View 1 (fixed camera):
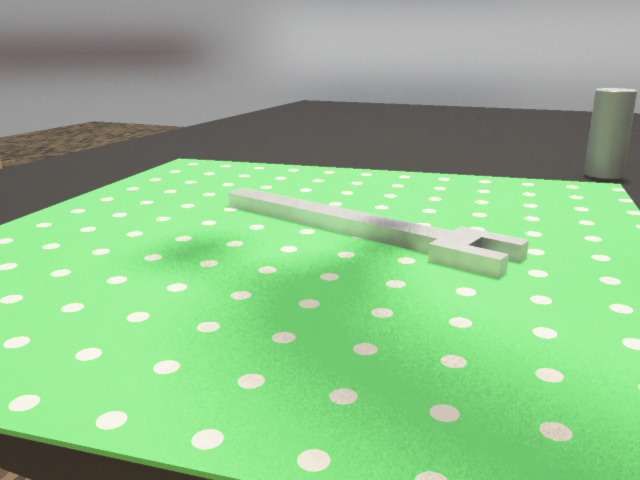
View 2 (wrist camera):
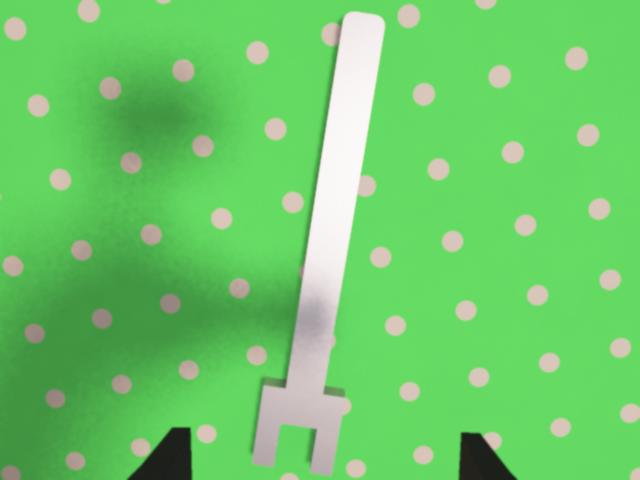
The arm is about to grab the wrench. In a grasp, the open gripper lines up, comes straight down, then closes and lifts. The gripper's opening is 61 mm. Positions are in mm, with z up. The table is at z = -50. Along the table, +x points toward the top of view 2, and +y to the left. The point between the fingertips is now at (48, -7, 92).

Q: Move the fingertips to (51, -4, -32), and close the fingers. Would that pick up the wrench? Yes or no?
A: No

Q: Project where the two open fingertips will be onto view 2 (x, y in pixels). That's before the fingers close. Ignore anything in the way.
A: (250, 309) and (388, 311)

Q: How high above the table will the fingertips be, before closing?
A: 18 mm

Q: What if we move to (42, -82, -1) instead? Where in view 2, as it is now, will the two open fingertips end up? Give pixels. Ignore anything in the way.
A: (441, 355) and (598, 358)

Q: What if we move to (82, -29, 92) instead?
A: (287, 333) and (566, 337)

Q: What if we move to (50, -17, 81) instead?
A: (241, 444) and (487, 448)

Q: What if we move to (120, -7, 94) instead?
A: (177, 158) and (473, 162)

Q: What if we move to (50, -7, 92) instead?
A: (192, 468) and (458, 473)
